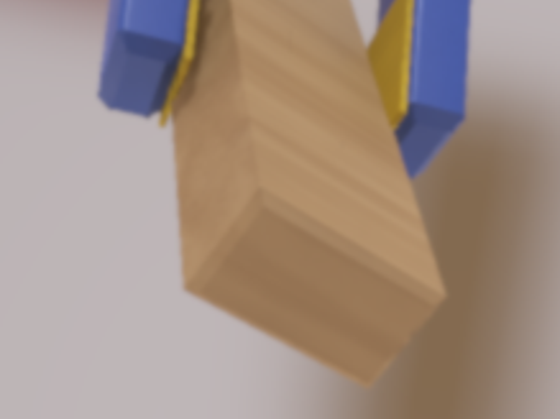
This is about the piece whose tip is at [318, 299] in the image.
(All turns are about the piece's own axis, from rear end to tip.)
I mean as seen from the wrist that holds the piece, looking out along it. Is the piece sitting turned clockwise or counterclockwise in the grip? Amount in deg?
counterclockwise, 20 degrees

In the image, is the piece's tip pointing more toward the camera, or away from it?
toward

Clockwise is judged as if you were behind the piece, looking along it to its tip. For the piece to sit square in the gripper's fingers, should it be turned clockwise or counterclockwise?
clockwise
